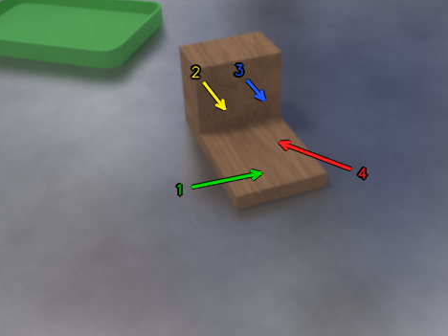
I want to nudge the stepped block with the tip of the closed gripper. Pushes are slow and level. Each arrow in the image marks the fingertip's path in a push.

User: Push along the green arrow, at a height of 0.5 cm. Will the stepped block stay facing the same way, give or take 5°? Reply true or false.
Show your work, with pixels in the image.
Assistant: The push goes from [192, 186] to [260, 173].
In the image, it goes mostly right.
The center of mass is at [237, 105]. Projected to the push's height, it's at [238, 126].
The push's line passes below the center of mass.
Pushing right, below the center of mass, turns it counterclockwise.
Answer: false
